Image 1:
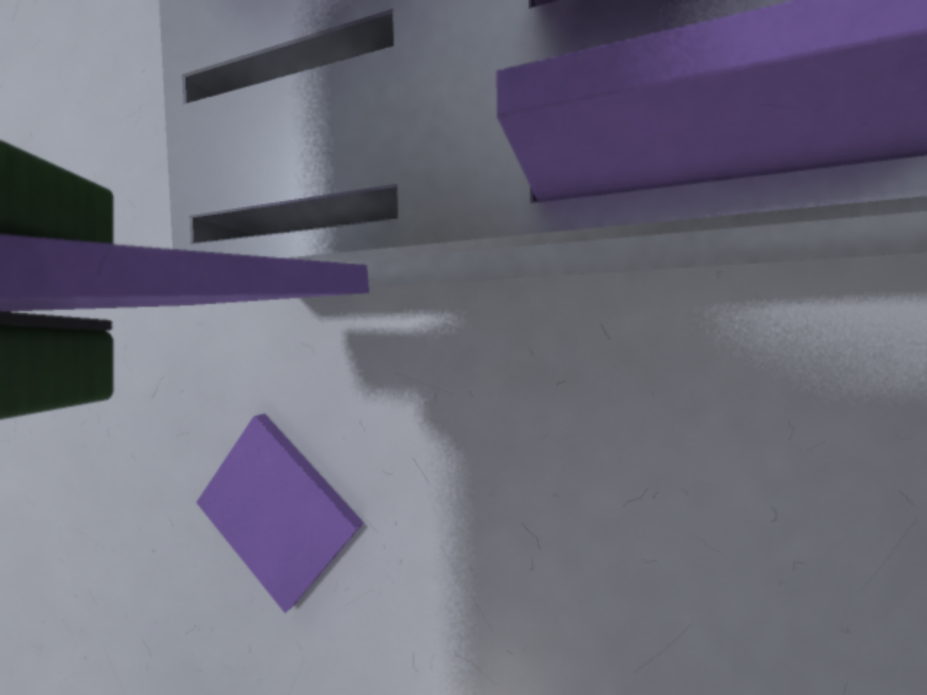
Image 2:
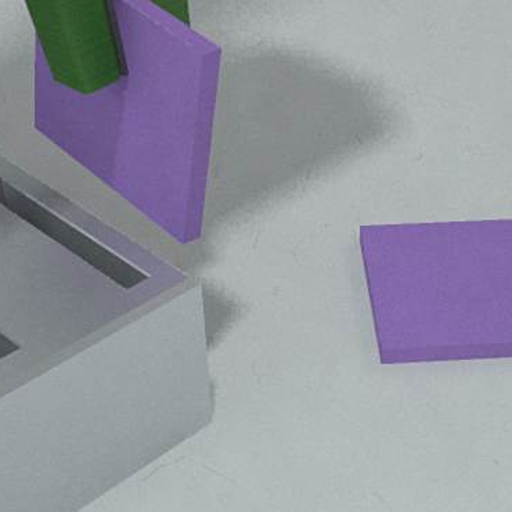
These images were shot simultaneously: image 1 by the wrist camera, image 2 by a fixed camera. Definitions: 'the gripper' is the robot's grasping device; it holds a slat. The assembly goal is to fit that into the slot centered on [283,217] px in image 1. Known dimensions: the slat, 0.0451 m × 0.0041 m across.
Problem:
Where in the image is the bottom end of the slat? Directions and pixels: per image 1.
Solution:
(265, 288)
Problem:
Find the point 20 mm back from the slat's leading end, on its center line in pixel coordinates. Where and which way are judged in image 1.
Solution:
(131, 287)
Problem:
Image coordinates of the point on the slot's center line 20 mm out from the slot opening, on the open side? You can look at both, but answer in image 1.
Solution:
(174, 177)
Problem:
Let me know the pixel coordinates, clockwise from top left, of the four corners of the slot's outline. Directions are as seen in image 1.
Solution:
(190, 217), (395, 186), (396, 217), (192, 242)
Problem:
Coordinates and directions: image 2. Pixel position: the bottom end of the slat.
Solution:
(114, 181)
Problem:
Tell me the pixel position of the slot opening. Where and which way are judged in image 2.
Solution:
(60, 229)
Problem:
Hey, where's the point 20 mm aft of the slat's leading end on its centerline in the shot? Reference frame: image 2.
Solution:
(119, 90)
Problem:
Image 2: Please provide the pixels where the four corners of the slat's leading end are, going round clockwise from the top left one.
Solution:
(34, 128), (52, 123), (200, 237), (183, 245)
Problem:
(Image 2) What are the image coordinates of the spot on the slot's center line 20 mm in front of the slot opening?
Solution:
(44, 136)
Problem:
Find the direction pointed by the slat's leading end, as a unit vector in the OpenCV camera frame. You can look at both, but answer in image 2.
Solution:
[-0.18, 0.74, 0.65]
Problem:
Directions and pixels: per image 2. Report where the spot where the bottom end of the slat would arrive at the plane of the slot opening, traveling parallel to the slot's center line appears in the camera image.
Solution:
(117, 202)
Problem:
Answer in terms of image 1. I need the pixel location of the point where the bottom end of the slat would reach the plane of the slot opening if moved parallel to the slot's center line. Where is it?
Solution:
(285, 290)
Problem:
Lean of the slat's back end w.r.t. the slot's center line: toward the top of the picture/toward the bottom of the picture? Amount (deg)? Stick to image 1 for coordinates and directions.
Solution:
7 degrees down
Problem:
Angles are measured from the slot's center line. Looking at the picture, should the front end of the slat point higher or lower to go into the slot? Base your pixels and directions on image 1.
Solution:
lower
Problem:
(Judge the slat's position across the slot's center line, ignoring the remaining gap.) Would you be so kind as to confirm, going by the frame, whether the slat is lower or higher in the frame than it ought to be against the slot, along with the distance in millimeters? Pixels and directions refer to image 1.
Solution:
Lower, 13 mm
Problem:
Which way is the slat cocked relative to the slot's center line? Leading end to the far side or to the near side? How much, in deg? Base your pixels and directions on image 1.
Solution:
6 degrees to the near side
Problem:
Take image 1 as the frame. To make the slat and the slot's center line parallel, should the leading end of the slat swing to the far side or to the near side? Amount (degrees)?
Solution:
6 degrees to the far side
